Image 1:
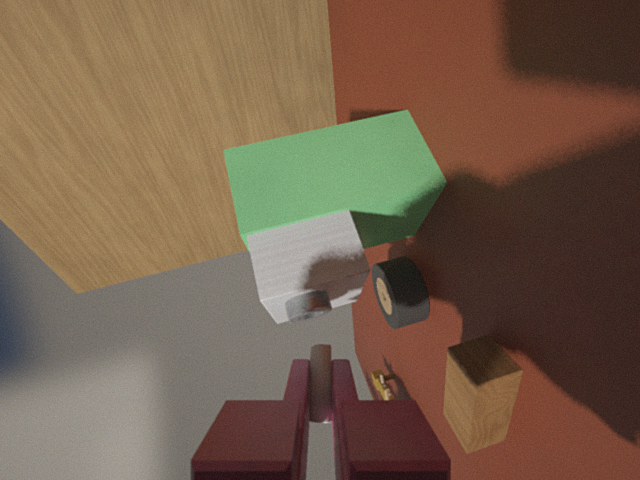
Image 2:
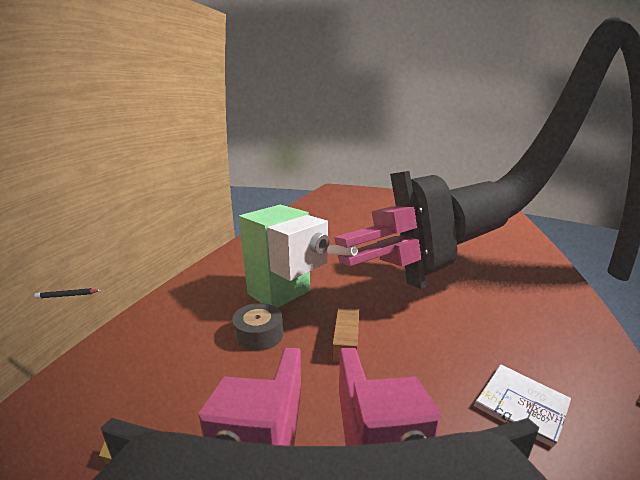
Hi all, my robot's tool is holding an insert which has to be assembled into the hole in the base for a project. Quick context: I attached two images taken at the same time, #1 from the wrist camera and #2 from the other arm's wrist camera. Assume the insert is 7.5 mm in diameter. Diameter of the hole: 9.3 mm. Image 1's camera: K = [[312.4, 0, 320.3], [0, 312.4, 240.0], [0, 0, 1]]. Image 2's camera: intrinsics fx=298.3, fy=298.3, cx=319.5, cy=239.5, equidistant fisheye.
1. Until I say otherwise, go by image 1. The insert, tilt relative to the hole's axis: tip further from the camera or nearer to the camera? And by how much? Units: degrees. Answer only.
0°
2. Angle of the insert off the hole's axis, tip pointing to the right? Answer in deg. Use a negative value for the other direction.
16
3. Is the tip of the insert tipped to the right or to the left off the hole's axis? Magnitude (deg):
Right, 16°
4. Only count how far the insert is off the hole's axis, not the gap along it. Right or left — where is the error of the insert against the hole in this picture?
Right
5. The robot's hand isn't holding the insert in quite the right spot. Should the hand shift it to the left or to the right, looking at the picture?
It should shift it to the left.
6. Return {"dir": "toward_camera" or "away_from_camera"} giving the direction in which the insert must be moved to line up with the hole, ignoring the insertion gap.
{"dir": "toward_camera"}
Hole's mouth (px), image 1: (310,315)
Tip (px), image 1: (320,345)
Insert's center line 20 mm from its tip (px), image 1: (320,407)
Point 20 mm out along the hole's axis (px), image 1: (326,372)
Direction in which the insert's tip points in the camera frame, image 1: [0.00, -0.92, 0.40]
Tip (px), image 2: (330,249)
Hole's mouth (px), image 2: (322,244)
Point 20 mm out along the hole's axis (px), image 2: (342,251)
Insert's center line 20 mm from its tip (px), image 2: (350,250)
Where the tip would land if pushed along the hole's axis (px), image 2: (320,246)
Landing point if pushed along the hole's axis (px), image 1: (313,316)
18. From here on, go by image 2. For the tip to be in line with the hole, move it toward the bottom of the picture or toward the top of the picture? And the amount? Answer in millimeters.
Up, 2 mm
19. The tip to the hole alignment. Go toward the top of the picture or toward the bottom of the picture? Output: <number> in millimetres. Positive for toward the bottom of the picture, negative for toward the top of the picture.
-2
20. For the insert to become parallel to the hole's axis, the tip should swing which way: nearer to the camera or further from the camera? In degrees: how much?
Nearer, 9°
